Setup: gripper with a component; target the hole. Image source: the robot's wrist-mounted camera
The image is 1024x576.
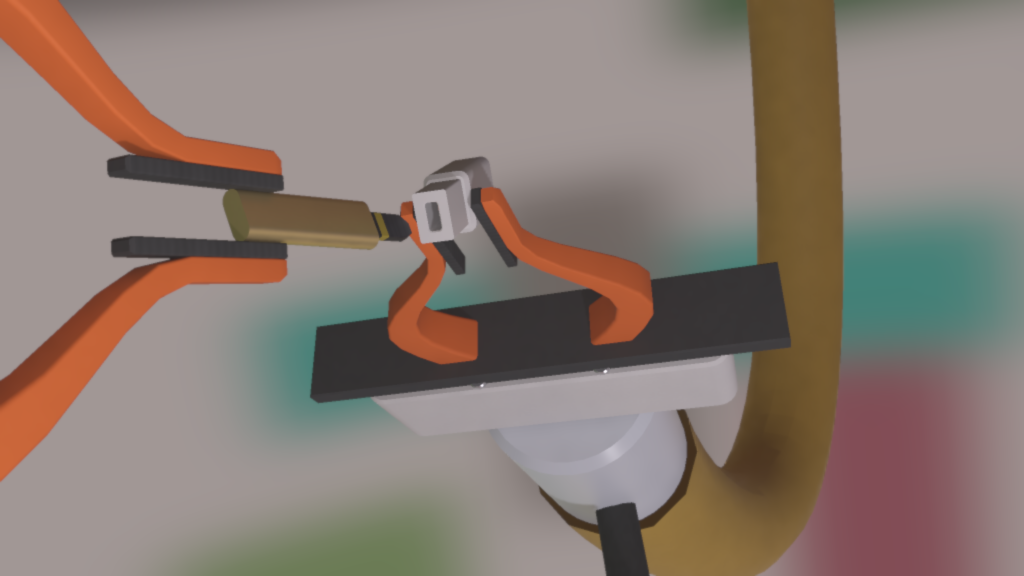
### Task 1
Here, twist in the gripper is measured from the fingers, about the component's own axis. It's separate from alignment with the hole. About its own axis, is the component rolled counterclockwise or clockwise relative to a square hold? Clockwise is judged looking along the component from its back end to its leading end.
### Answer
counterclockwise
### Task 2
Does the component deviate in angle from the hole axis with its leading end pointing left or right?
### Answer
right
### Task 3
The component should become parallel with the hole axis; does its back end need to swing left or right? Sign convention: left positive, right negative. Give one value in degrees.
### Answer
-22
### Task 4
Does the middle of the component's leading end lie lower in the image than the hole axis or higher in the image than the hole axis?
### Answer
lower
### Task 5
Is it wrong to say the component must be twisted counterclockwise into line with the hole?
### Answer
Yes
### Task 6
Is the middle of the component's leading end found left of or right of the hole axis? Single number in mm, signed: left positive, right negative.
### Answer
3.3
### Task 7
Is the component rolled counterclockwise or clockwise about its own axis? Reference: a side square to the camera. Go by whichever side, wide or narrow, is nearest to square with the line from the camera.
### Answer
counterclockwise
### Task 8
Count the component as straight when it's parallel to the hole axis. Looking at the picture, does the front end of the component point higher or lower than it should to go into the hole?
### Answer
lower
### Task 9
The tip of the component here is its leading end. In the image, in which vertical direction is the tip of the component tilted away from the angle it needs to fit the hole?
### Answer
Down
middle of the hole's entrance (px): (433,216)
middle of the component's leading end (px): (408,228)
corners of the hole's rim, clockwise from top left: (424,203), (436,201), (442,230), (429,231)
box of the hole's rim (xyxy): [424, 201, 442, 231]
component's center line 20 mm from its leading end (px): (334,223)
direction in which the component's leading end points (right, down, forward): [0.51, -0.01, 0.86]
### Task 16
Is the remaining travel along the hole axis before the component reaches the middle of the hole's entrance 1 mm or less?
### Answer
no
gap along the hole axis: 5.3 mm
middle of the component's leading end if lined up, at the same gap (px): (426,222)
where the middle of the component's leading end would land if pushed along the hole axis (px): (416,223)
